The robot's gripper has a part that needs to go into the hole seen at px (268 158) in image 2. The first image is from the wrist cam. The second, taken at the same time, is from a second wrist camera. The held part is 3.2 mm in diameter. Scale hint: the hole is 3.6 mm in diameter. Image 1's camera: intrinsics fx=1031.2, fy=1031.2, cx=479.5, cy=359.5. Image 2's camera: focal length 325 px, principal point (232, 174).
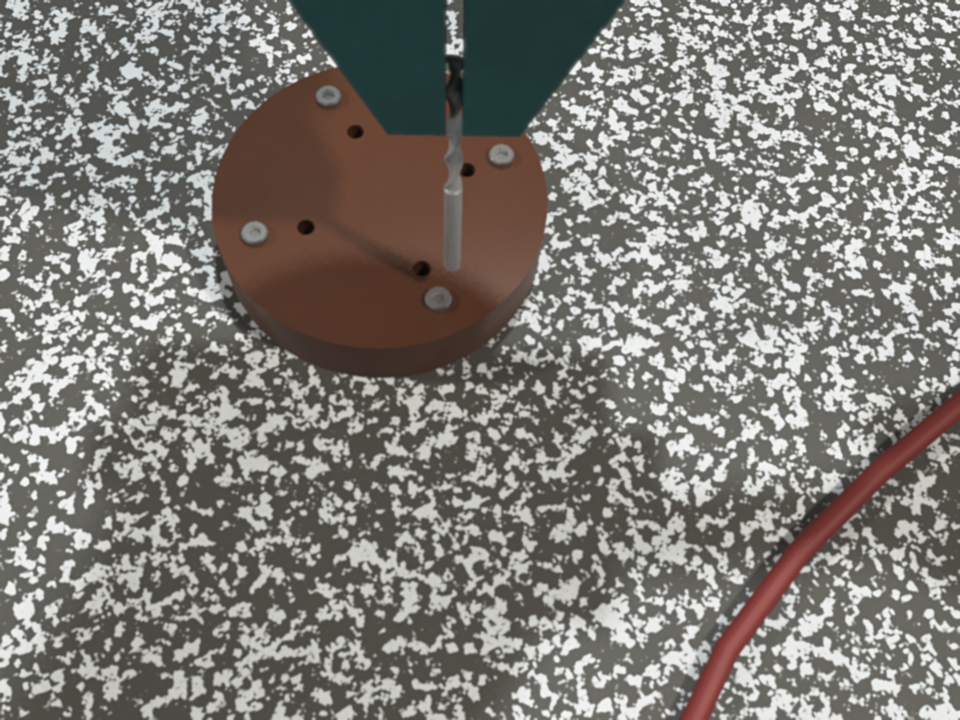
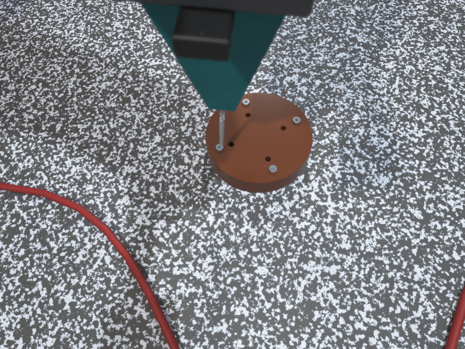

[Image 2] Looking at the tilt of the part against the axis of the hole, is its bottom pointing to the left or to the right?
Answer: left
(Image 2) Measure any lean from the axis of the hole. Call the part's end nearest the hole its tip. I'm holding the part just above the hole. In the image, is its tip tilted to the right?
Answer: No
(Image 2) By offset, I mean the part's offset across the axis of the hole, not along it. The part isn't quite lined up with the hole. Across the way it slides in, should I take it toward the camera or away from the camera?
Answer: toward
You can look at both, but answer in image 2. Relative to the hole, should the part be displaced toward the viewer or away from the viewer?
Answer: Toward the viewer
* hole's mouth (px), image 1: (466, 170)
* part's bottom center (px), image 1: (452, 265)
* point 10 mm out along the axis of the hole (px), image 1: (468, 142)
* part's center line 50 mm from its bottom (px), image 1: (454, 84)
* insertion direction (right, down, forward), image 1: [-0.05, 0.40, 0.92]
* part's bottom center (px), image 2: (222, 143)
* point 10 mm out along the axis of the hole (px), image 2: (269, 150)
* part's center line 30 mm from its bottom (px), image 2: (222, 112)
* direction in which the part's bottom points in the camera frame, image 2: [-0.03, 0.46, 0.89]
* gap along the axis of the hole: 10.1 mm
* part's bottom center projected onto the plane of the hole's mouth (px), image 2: (223, 151)
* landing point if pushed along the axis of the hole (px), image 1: (451, 289)
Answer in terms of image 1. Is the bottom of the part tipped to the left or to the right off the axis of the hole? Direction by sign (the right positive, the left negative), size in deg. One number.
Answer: 1
